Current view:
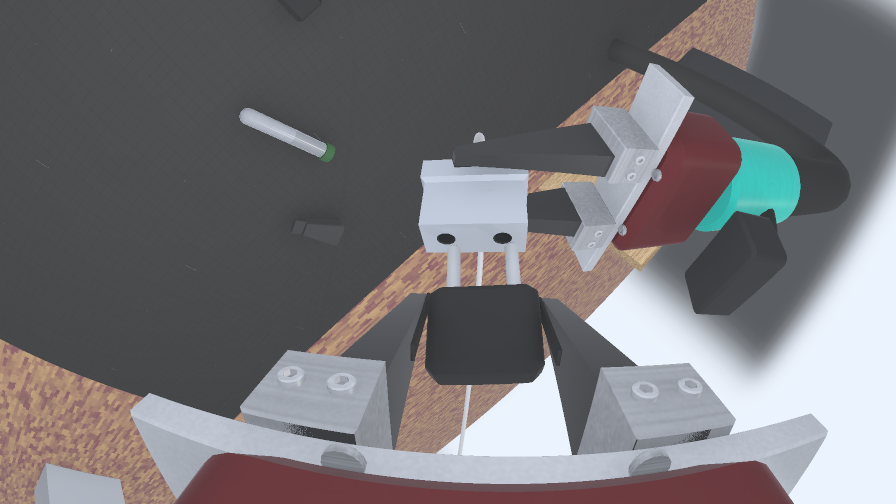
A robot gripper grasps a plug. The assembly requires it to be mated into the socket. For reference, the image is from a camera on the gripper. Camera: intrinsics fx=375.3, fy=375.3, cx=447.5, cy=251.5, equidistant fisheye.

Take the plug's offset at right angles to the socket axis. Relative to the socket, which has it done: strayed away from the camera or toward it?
away

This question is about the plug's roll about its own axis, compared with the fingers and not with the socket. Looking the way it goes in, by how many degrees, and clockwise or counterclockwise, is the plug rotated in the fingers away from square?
It's rotated 5° counterclockwise away from square.

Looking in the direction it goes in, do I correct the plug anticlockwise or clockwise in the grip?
clockwise

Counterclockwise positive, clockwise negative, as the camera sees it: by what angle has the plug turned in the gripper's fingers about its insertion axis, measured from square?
5°

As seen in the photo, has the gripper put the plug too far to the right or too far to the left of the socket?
It has put it too far to the right.

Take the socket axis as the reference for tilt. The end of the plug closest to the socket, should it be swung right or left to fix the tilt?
It should be swung right.
